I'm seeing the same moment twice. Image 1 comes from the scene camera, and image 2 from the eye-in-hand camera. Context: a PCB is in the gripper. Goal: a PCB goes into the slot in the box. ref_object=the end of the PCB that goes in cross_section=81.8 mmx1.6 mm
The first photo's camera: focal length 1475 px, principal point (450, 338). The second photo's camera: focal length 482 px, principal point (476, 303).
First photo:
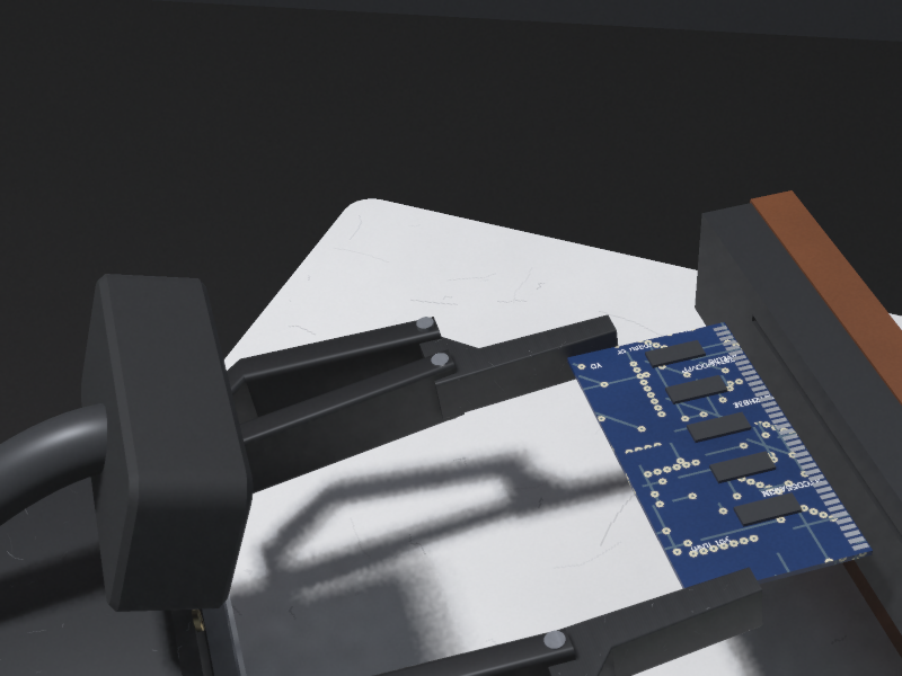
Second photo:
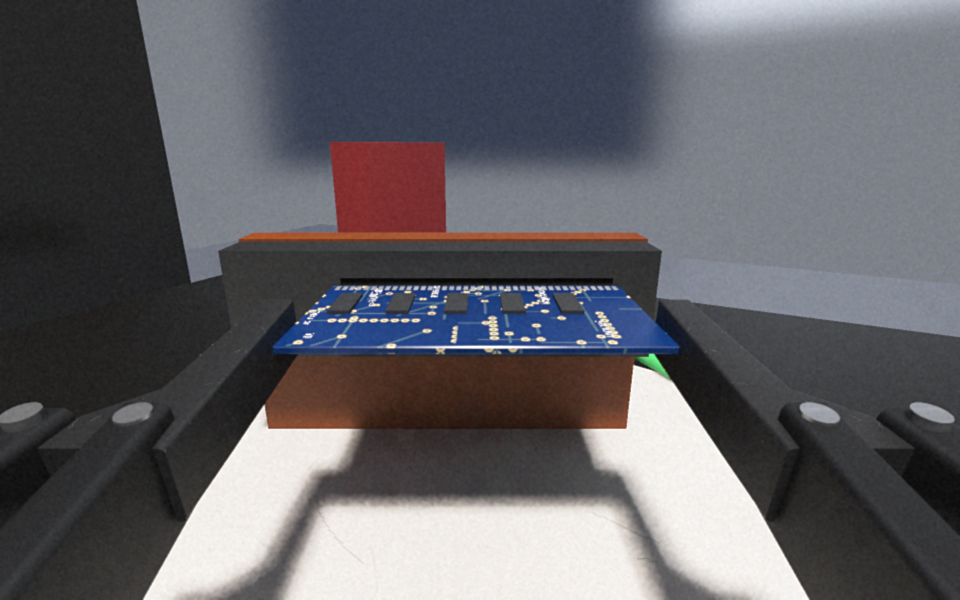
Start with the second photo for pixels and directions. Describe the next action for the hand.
It's lined up and straight, so push it straight in.
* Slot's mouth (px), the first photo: (822, 422)
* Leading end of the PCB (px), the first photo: (792, 428)
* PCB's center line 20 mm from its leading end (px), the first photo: (715, 447)
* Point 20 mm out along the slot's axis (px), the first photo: (746, 441)
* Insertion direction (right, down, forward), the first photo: [0.96, -0.21, 0.17]
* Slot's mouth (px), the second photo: (476, 281)
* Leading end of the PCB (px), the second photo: (476, 288)
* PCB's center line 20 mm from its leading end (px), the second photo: (476, 311)
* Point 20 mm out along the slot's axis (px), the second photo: (476, 302)
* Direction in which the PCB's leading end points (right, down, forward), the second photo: [0.00, -0.32, 0.95]
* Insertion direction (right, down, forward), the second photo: [0.00, -0.32, 0.95]
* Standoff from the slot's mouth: 8 mm
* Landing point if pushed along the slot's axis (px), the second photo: (476, 281)
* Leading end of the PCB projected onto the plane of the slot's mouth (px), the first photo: (822, 421)
